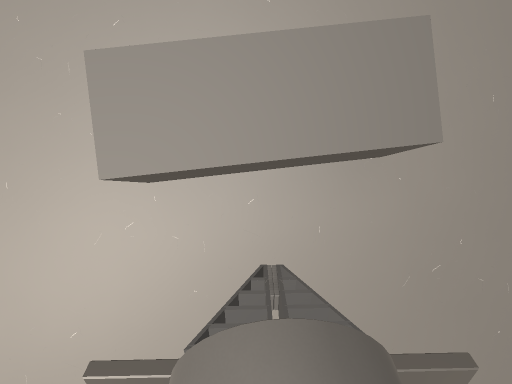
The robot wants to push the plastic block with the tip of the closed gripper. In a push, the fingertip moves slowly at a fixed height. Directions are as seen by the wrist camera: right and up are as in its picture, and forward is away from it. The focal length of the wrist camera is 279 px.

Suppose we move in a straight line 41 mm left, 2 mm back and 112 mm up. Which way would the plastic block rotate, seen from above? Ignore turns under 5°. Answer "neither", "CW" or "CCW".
CW

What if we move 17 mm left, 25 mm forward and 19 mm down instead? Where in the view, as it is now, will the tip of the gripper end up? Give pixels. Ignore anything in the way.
(241, 290)

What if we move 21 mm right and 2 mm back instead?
(313, 272)

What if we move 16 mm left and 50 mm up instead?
(241, 174)

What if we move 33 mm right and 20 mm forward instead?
(325, 262)

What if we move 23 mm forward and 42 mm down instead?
(269, 330)

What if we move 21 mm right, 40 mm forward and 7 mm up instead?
(299, 243)
